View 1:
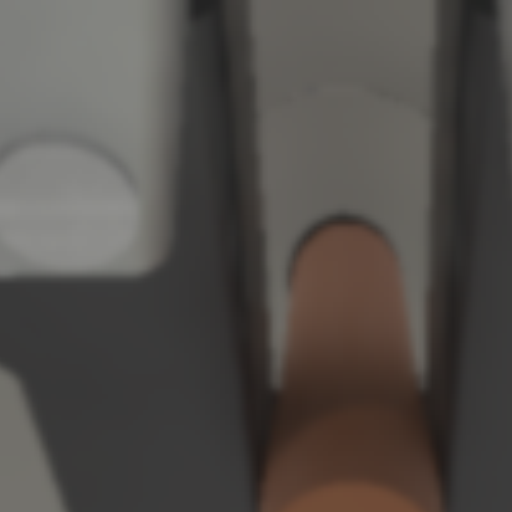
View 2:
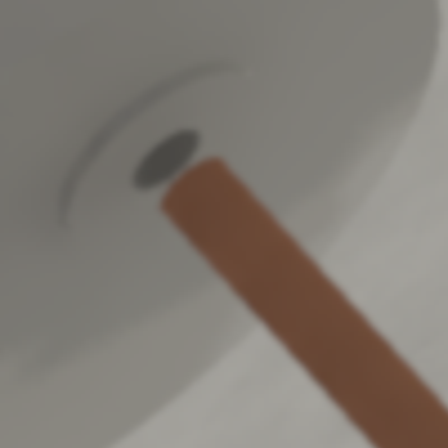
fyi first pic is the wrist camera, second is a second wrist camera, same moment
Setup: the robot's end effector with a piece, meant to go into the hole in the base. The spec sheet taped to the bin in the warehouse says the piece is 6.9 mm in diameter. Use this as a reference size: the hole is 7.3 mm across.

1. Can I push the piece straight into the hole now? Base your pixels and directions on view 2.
Yes. It's lined up and straight, so push it straight in.
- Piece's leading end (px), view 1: (347, 287)
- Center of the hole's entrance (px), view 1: (344, 279)
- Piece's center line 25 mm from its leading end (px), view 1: (348, 356)
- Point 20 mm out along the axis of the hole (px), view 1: (344, 330)
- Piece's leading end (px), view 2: (192, 185)
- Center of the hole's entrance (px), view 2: (166, 159)
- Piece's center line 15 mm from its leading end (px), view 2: (305, 310)
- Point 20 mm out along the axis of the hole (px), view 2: (317, 326)
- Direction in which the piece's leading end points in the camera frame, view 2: [-0.67, -0.72, 0.19]
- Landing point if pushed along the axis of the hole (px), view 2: (167, 158)
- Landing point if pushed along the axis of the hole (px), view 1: (347, 279)

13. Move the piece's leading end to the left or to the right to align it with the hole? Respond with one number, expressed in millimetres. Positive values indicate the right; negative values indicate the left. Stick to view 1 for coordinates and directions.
0
